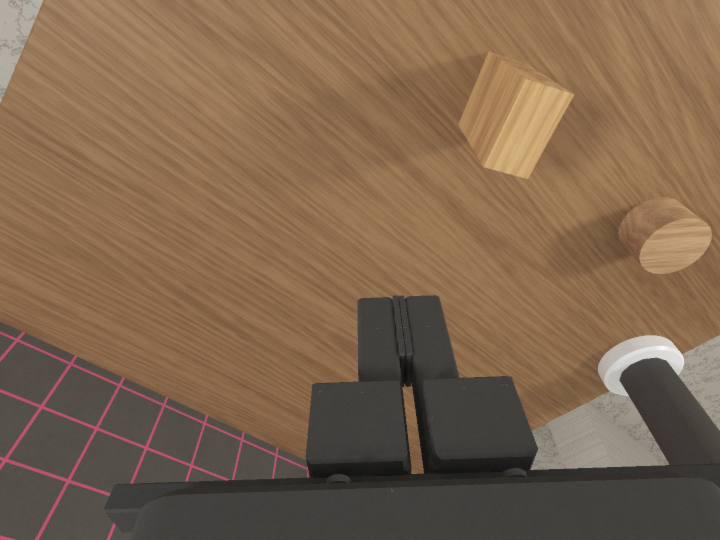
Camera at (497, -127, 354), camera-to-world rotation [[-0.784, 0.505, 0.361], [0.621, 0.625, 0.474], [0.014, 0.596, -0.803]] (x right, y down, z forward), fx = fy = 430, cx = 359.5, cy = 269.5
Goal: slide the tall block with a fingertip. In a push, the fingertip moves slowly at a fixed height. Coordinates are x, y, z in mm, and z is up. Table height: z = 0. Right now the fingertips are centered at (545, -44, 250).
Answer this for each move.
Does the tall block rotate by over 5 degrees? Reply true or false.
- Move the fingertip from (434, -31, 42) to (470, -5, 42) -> true
